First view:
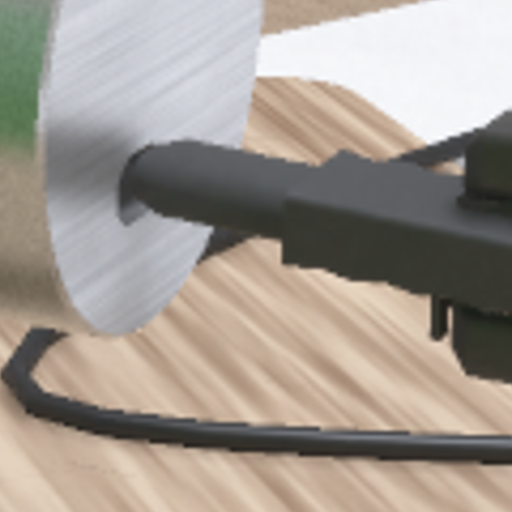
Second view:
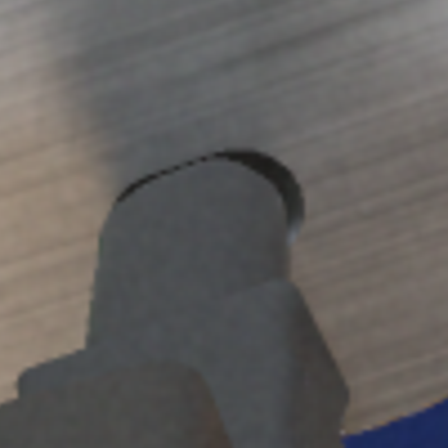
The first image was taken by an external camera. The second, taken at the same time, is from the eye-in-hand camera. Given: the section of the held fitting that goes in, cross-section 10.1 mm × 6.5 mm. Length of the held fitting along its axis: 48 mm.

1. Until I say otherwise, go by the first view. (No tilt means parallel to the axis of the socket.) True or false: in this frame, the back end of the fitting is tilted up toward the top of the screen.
False
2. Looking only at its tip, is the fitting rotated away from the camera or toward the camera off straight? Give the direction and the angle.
Away from the camera, 3°
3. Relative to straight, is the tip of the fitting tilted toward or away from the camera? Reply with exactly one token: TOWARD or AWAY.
AWAY
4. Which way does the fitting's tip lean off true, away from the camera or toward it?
Away
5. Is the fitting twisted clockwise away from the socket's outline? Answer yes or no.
No
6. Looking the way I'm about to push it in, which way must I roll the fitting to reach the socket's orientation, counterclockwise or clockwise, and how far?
Clockwise, 4°.
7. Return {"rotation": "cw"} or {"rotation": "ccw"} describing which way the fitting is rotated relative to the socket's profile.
{"rotation": "ccw"}
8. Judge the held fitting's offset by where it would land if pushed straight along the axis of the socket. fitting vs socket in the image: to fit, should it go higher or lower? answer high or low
low
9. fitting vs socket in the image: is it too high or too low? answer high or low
high
